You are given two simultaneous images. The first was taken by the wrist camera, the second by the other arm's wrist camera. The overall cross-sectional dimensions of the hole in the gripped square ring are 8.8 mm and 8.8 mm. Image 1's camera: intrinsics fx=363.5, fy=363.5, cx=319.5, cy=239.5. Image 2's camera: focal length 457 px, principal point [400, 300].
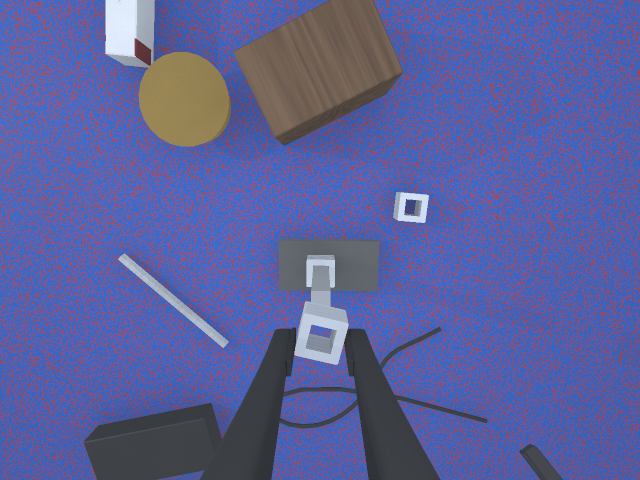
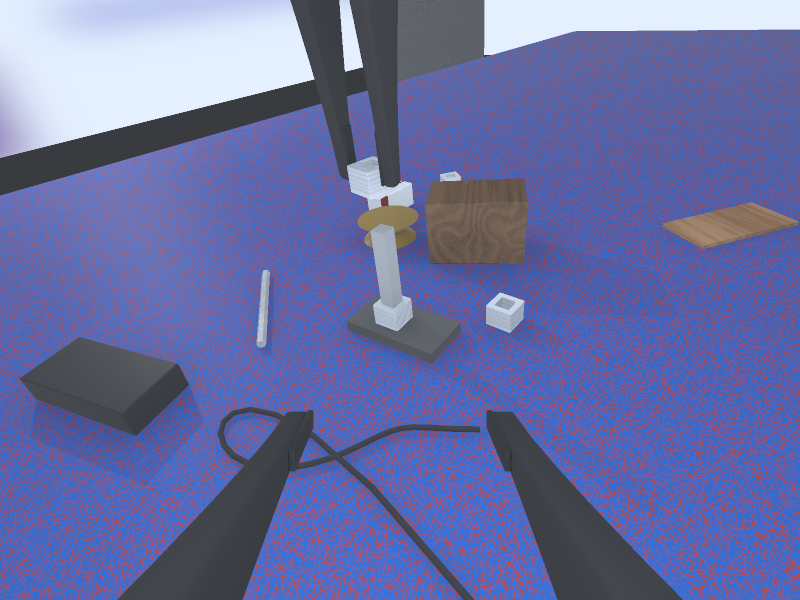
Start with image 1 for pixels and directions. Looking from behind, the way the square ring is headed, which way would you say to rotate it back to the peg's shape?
Counterclockwise.
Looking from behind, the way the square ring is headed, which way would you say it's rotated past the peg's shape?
Clockwise.
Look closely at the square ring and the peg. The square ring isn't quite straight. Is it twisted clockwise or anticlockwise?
clockwise
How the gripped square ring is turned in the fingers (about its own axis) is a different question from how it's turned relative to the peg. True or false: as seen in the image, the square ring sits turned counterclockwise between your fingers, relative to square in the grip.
False
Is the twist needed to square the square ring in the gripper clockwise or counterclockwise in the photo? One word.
counterclockwise
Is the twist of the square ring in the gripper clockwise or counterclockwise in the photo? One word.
clockwise
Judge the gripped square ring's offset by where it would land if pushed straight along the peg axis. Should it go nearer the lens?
Yes
